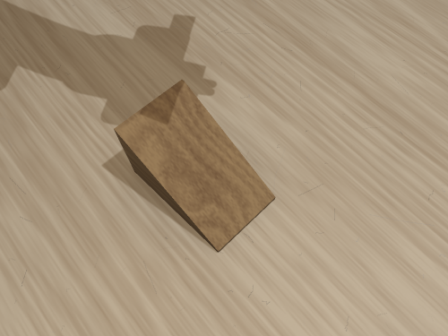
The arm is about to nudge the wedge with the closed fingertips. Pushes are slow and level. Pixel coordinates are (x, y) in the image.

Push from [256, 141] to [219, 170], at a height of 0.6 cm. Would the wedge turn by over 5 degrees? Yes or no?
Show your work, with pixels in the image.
In the image, it goes mostly left.
The center of mass is at [188, 161]. Projected to the push's height, it's at [190, 169].
The push's line passes below the center of mass.
Pushing left, below the center of mass, turns it clockwise.
Answer: Yes
